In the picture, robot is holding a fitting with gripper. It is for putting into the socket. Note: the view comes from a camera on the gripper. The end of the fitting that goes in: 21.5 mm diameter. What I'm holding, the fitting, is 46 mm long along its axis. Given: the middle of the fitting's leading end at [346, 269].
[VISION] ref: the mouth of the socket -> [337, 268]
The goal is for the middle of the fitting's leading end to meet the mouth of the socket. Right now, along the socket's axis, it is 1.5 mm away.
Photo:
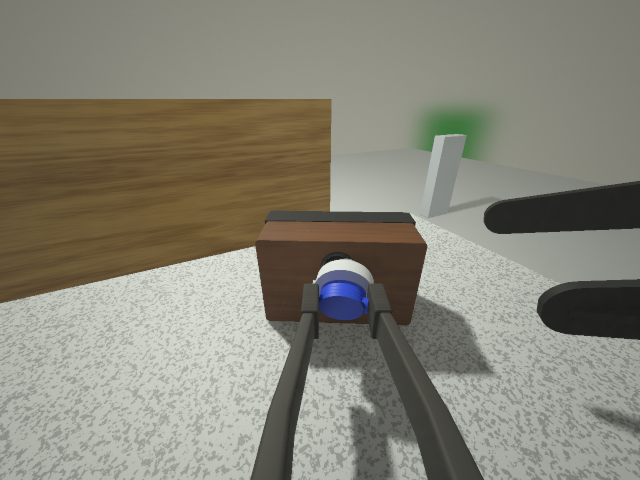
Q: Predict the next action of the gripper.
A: Tilt the fitting's back end 7 degrees to the right and 4 degrees away from the viewer, pivoting on its leading end. Shift the fitting 6.9 mm to the left. Then slide it straight in.
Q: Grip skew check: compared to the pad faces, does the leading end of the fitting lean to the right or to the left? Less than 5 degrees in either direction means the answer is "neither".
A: right
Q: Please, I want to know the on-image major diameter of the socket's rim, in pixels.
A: 29 px
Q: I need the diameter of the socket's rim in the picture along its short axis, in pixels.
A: 23 px
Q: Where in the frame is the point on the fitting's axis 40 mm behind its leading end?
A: [341, 301]
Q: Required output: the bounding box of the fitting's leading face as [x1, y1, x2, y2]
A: [333, 258, 359, 280]
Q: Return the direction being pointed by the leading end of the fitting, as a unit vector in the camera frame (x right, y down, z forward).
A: [0.17, -0.41, 0.90]
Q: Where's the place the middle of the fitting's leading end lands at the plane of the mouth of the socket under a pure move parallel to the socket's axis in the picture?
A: [346, 268]
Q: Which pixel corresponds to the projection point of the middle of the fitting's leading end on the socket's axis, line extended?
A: [337, 269]
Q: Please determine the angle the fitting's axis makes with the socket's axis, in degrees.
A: 8 degrees
